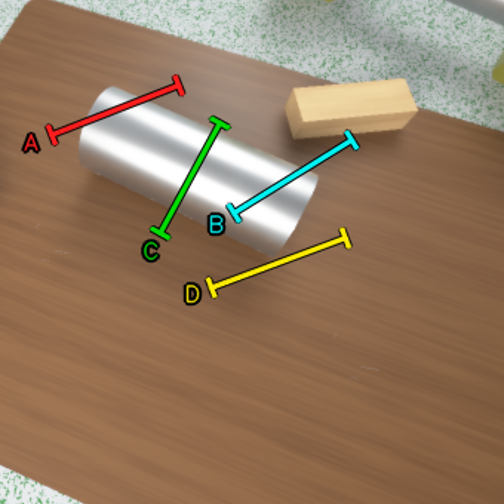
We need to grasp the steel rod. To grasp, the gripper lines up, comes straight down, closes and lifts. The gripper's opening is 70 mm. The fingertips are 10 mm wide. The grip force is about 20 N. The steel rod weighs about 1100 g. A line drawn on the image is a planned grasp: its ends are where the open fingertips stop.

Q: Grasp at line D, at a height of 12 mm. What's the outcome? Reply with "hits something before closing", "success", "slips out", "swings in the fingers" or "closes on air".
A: slips out
